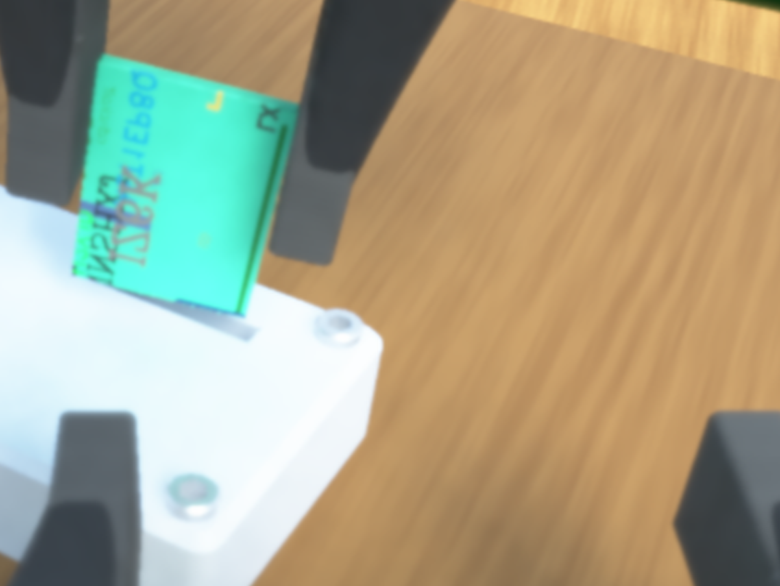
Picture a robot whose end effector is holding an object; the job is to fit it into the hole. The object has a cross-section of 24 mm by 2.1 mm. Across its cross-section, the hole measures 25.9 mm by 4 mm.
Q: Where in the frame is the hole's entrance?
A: (171, 300)
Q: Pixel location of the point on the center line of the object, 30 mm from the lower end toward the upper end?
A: (197, 97)
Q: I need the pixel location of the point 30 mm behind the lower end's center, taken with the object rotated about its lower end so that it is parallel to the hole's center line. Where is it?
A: (169, 86)
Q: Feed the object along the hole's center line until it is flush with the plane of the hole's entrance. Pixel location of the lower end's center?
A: (158, 317)
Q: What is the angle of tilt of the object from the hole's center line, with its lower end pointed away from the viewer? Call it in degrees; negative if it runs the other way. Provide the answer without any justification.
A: 3.6
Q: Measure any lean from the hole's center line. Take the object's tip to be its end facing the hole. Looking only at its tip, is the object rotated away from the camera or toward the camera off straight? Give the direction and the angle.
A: Away from the camera, 3.6°
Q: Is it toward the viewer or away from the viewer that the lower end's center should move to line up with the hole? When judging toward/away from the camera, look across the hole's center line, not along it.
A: Away
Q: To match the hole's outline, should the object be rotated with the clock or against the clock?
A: with
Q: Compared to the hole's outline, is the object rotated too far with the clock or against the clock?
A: against
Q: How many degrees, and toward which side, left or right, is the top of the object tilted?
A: 6.5 degrees, right
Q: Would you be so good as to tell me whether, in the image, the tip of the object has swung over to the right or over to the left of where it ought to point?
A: It has swung 6.5° over to the left.
